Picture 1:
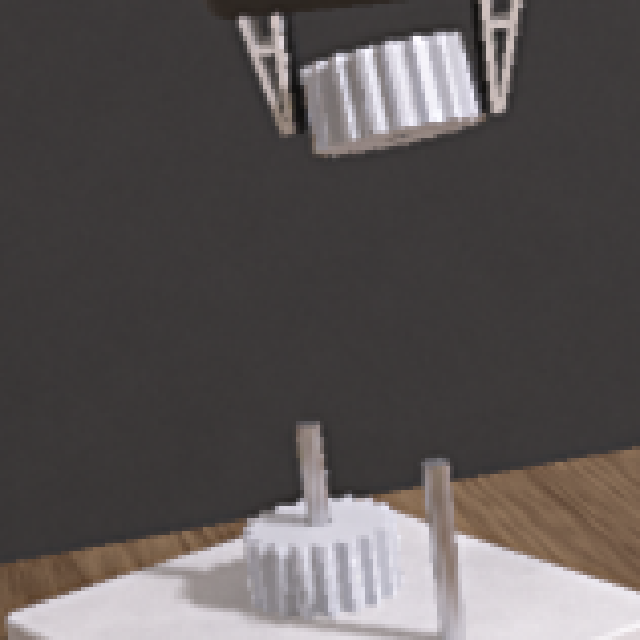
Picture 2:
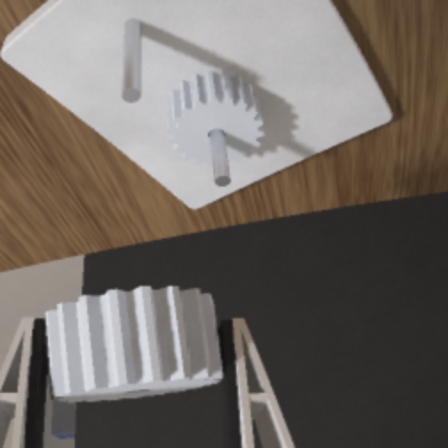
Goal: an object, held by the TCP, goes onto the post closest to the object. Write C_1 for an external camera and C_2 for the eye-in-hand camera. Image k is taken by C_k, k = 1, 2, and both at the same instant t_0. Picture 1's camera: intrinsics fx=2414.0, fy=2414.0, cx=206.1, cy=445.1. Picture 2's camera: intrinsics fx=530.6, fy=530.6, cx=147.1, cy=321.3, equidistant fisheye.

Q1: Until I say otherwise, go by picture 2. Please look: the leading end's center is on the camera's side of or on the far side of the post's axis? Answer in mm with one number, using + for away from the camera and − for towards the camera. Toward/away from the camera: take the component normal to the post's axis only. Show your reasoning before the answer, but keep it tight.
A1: Picture 2: leading end at (128, 311), post at (131, 95)
Picture 1: leading end at (399, 136), post at (434, 462)
Let g be the gap along the axis, d the offset away from picture 2's camera, and s the offset to the right in picture 2
s ≈ 0.1 mm
In picture 2 it looks 47.2 mm out along the axis: 0.62 g + 0.78 d = 47.2
In picture 1 it looks 71.9 mm out along the axis: 0.95 g + 0.3 d + 0.03 s = 71.9
Solving: g = 75.5 mm, d = 0.5 mm
Answer: 0.5
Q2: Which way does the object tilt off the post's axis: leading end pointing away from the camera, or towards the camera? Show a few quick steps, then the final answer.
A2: If it were straight, the object would be seen about 62° from end-on
It's seen about 76° from end-on
Its back end leans 76 - 62 = 14° away from the camera, so its leading end points towards the camera
Answer: towards
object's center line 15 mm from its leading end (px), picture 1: (386, 69)
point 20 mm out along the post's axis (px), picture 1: (425, 378)
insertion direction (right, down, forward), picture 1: [0.13, 0.95, 0.28]
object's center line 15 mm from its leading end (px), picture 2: (136, 377)
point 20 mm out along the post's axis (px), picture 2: (130, 138)
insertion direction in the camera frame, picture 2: [-0.01, -0.89, 0.46]
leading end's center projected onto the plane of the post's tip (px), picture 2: (131, 97)
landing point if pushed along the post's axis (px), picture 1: (434, 462)
